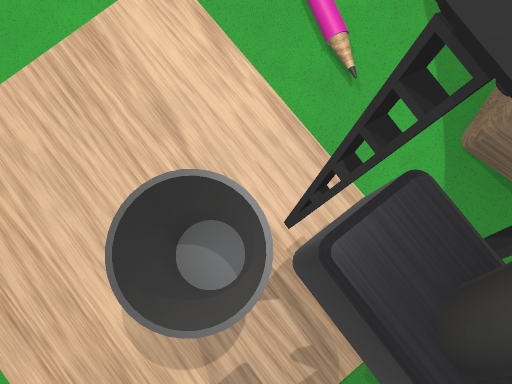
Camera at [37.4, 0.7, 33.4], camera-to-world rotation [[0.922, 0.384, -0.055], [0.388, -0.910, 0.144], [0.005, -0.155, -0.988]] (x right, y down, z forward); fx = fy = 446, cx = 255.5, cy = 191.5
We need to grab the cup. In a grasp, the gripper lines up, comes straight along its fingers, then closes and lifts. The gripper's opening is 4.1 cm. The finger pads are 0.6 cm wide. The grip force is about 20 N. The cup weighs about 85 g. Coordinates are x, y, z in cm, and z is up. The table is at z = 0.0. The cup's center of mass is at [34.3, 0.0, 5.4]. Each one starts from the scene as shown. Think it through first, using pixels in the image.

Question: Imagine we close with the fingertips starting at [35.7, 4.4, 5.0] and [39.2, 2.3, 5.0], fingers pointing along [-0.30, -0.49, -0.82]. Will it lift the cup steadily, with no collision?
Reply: Open fingertips: [252, 197] and [289, 249]
Their height above the table: 5.0 cm
Way in: clear.
Between the pads: nothing. They close 1.0 cm to the side of it.
Answer: No.

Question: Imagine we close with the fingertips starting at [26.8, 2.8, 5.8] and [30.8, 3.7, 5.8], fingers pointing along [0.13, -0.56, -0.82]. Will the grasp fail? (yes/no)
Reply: Open fingertips: [111, 164] and [174, 175]
Their height above the table: 5.8 cm
Way in: clear.
Between the pads: nothing. They close 2.1 cm to the side of it.
Answer: yes
